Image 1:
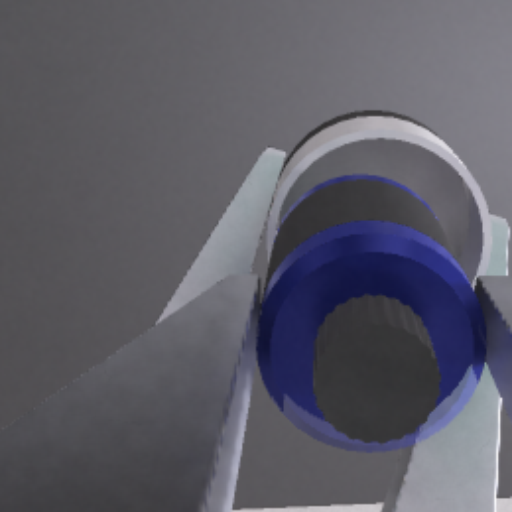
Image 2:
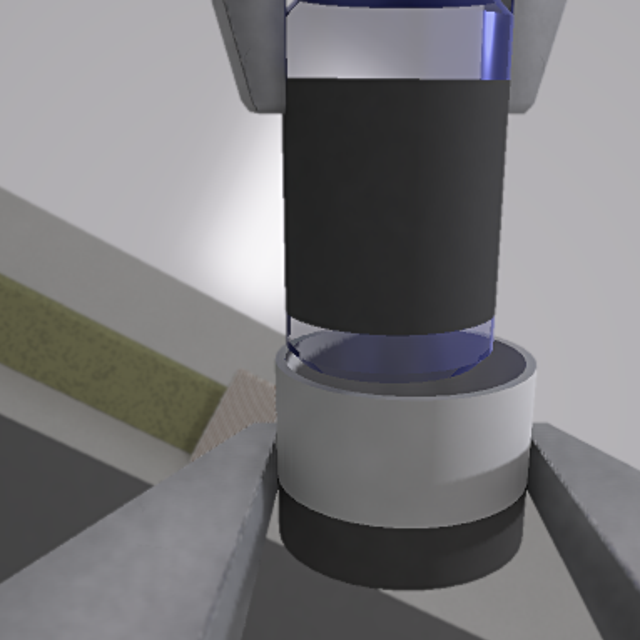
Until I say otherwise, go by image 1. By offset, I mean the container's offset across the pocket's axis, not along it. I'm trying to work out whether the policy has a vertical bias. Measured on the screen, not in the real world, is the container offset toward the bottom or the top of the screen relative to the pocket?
Bottom
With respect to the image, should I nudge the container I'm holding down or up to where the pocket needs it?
up
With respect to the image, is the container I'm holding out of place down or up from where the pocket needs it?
down
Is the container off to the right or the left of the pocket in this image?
The left
